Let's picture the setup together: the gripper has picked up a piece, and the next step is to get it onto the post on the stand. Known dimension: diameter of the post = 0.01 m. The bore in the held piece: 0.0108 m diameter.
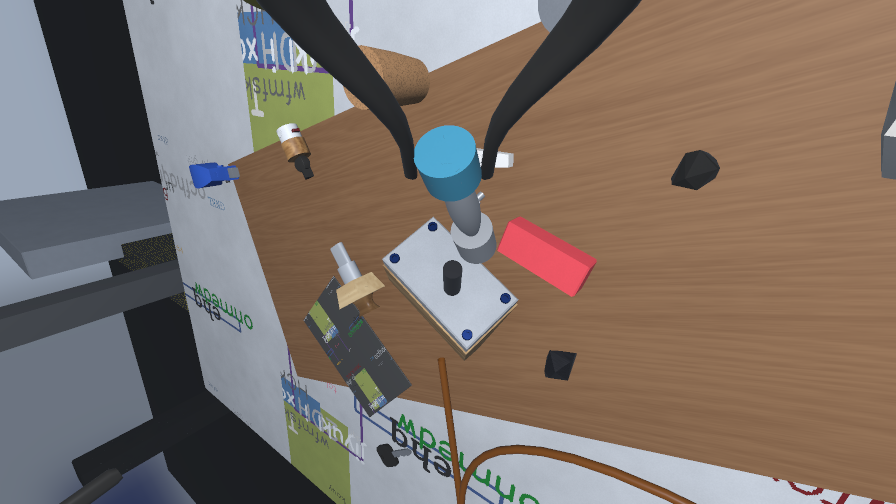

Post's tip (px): (452, 269)
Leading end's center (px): (477, 246)
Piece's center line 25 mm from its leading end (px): (468, 222)
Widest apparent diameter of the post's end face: 20 px
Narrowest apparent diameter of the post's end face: 18 px
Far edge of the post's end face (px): (453, 260)
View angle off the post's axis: 19 deg
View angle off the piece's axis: 25 deg
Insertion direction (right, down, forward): [-0.01, 0.37, 0.93]
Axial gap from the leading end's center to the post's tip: 13 mm
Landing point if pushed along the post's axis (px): (475, 255)
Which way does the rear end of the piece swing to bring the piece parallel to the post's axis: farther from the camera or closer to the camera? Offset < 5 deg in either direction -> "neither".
neither
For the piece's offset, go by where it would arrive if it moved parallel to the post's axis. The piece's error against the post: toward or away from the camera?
Away
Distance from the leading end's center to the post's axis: 14 mm
